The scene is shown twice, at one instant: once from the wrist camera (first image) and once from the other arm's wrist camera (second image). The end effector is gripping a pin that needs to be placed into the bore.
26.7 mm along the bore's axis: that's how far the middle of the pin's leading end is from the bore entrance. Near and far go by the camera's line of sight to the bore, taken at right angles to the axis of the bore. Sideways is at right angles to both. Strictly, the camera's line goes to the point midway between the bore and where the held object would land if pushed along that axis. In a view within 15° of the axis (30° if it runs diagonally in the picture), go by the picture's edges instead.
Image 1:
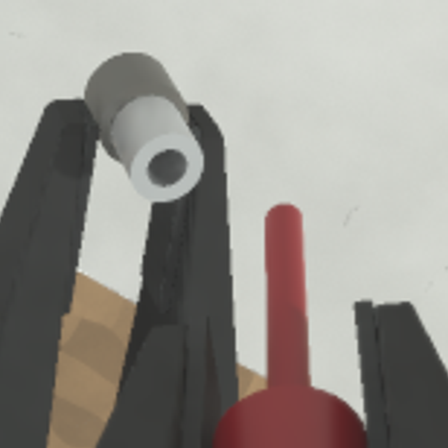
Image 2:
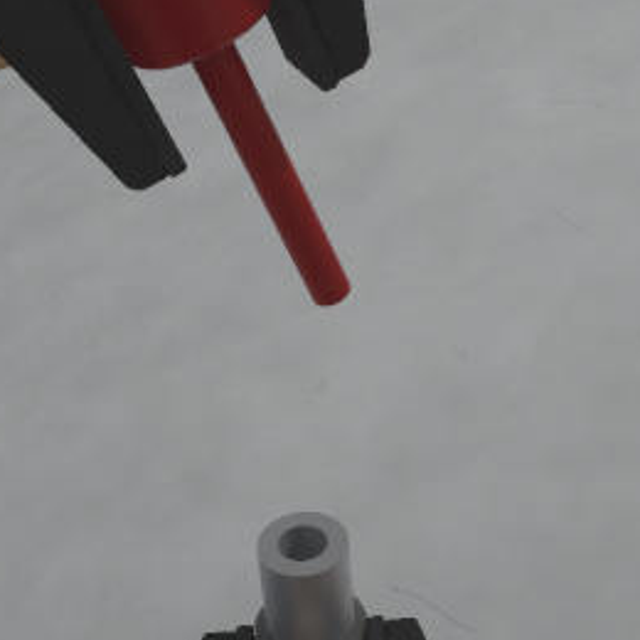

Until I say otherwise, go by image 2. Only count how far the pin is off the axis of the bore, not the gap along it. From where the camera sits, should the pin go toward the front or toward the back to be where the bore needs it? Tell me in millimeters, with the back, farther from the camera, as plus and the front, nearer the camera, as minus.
-8.4 mm
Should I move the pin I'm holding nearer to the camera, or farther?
I should move it nearer.
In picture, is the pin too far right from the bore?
Yes
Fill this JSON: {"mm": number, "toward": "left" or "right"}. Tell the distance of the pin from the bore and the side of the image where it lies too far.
{"mm": 5.7, "toward": "right"}
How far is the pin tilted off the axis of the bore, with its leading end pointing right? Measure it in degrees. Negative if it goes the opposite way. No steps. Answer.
+18
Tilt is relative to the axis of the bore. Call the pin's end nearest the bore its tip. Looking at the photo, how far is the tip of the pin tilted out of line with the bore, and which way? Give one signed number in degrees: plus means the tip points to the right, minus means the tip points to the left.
18°
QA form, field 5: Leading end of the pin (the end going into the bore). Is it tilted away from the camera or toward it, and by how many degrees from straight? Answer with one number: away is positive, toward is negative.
8°
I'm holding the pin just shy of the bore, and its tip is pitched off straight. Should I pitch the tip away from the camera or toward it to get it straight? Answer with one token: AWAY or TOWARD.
TOWARD
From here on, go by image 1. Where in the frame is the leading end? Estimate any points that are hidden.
(283, 216)
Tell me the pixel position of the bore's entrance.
(167, 168)
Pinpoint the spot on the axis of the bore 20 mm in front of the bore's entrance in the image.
(210, 250)
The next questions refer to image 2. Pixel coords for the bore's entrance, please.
(302, 542)
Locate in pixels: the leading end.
(333, 295)
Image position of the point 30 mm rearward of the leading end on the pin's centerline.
(216, 59)
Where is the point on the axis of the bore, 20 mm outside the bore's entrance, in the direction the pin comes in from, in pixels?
(288, 395)
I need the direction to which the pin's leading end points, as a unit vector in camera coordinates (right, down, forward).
[0.36, 0.76, 0.54]
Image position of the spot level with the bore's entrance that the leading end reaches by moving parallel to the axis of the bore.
(347, 489)
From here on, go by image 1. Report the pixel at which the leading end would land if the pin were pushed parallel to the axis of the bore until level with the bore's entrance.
(215, 111)
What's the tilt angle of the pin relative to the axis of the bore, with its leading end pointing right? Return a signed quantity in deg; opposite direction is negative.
+19
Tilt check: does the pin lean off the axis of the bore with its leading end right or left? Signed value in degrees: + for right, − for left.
+19
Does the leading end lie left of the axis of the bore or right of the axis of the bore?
right
